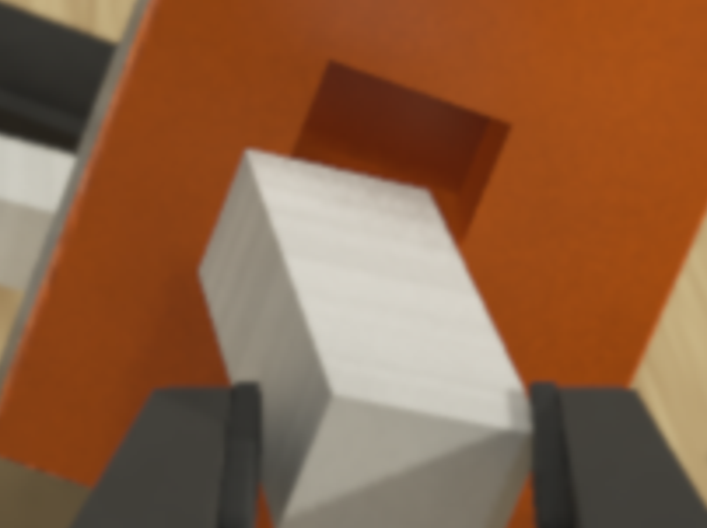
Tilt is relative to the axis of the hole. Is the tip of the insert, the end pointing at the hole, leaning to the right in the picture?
No
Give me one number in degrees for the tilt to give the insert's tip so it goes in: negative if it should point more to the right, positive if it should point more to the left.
-13°
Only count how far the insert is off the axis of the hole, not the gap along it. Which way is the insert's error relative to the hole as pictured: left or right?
Left
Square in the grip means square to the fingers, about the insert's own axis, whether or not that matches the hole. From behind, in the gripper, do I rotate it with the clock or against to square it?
against
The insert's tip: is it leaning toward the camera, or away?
toward
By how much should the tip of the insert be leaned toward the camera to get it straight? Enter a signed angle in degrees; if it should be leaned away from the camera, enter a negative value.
-4°
